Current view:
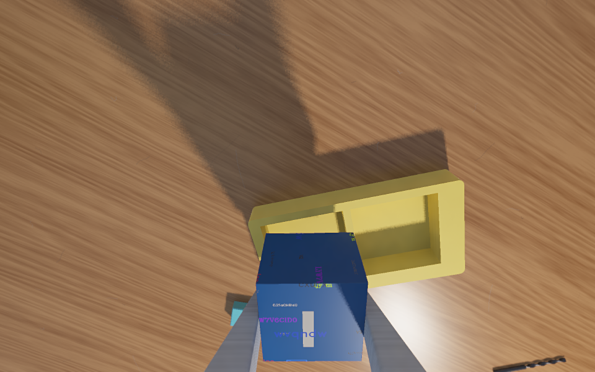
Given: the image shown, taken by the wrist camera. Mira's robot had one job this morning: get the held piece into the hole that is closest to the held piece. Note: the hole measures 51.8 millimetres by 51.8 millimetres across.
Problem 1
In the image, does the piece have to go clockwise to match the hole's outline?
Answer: No.
